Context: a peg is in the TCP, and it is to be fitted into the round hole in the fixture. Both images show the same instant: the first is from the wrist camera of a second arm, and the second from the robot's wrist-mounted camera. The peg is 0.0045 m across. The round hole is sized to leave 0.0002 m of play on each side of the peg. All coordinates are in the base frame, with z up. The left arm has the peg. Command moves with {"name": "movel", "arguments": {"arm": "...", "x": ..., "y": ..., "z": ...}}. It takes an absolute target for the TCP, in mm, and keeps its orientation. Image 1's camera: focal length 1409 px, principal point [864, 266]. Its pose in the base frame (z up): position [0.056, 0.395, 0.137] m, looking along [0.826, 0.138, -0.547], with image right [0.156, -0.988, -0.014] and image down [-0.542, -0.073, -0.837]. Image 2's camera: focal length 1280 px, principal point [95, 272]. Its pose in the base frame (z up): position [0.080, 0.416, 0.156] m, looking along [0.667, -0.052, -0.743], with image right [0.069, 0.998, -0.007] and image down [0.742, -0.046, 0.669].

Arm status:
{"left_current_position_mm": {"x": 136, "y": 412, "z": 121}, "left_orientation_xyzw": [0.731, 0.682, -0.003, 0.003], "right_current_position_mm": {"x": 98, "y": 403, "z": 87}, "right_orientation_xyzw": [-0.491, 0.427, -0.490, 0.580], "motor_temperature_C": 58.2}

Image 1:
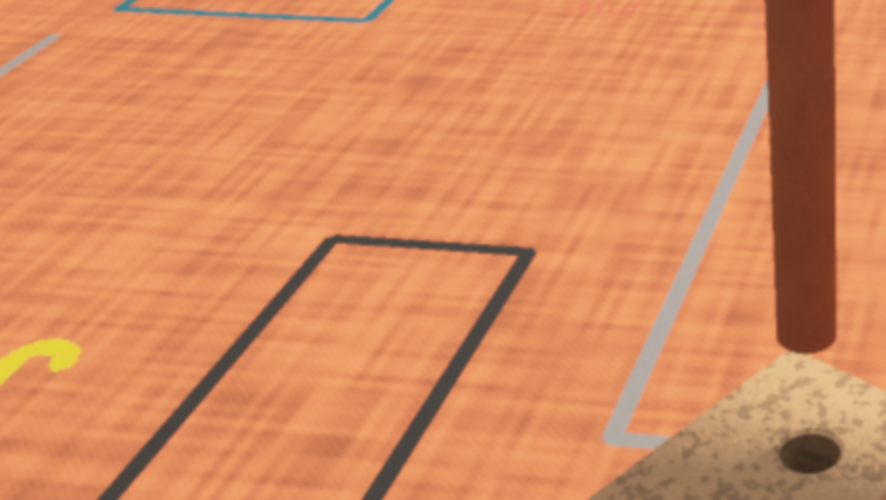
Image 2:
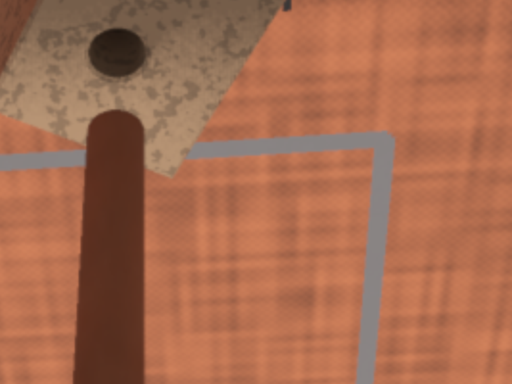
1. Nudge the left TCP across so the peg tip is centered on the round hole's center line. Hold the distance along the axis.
{"name": "movel", "arguments": {"arm": "left", "x": 136, "y": 412, "z": 121}}

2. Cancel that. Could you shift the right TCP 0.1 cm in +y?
{"name": "movel", "arguments": {"arm": "right", "x": 98, "y": 404, "z": 87}}
